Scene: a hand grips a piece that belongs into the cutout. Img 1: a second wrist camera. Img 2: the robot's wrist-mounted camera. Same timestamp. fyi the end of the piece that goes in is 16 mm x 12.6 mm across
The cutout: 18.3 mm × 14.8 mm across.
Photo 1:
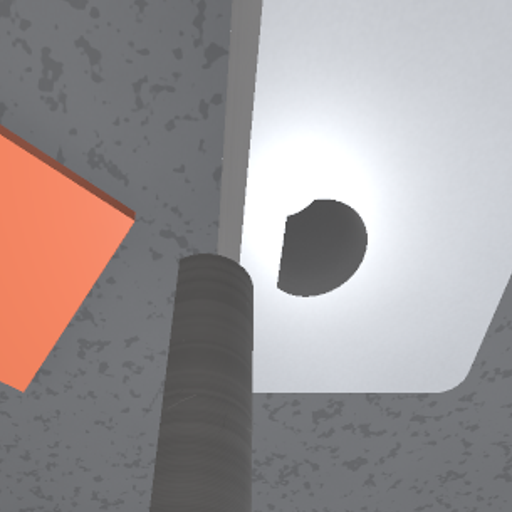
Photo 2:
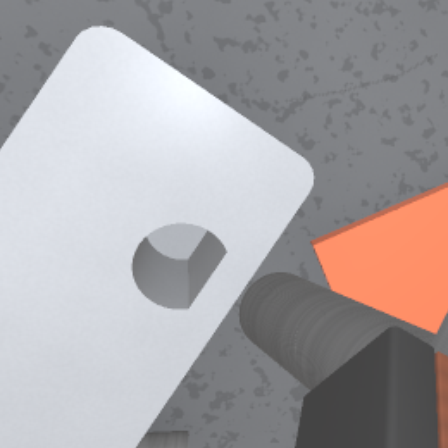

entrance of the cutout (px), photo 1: [314, 250]
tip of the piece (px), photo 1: [206, 291]
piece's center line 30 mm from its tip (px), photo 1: [194, 438]
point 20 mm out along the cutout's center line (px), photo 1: [338, 310]
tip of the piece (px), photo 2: [278, 310]
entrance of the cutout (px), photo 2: [182, 267]
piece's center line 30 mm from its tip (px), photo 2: [342, 349]
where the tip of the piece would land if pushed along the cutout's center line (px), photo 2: [273, 297]
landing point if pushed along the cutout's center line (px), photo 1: [204, 268]
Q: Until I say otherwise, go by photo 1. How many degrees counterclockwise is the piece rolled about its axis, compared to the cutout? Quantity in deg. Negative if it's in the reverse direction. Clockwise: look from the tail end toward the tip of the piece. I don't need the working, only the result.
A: 0.0
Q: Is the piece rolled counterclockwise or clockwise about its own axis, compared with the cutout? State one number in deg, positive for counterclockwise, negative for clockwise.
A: 0.0
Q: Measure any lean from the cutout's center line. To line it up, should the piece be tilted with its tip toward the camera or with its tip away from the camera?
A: Tilt it 10.8° with its tip away from the camera.
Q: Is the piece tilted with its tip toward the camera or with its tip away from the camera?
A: It's tilted 10.8° with its tip toward the camera.
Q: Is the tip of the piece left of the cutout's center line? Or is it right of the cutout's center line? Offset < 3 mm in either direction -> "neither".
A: left
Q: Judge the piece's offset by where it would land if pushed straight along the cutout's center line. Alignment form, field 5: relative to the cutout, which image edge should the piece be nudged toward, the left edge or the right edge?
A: Right edge
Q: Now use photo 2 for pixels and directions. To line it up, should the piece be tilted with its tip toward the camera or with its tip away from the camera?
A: Tilt it 6.2° with its tip toward the camera.
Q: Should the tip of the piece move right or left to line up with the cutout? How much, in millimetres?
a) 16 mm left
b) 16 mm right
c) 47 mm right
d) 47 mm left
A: a
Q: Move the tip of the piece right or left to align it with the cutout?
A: left
